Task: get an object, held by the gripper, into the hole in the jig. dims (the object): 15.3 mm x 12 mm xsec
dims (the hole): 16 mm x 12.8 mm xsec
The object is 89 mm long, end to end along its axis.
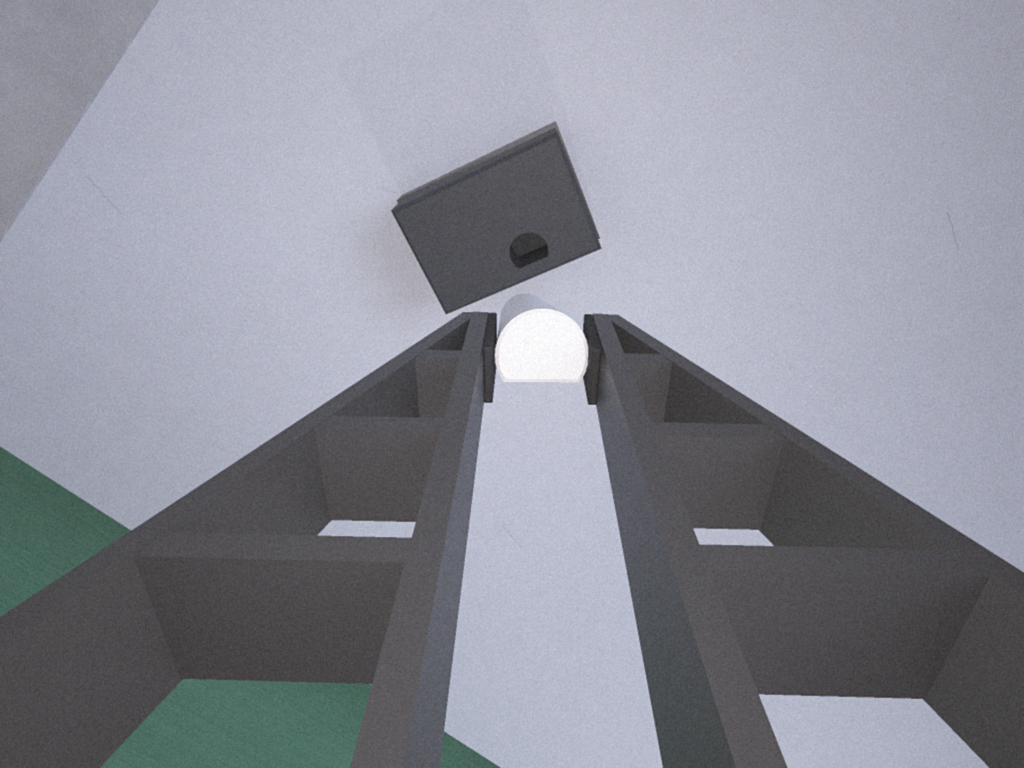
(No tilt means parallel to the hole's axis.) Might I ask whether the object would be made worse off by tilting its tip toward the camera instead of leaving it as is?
No

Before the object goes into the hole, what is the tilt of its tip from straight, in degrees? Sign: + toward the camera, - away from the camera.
-17.5°

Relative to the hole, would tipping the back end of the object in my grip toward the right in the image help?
No

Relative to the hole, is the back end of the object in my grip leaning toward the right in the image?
Yes

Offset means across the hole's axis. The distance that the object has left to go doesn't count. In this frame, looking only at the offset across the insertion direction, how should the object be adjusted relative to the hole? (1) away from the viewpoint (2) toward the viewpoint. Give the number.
2

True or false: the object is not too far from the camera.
False

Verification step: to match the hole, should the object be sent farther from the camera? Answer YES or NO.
NO

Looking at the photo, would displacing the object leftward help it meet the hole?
No

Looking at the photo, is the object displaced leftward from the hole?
Yes

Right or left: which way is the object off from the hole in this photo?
It's off to the left.

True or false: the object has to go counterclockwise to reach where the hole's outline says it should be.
True.

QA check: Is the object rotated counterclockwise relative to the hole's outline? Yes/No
No

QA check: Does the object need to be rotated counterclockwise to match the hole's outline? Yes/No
Yes
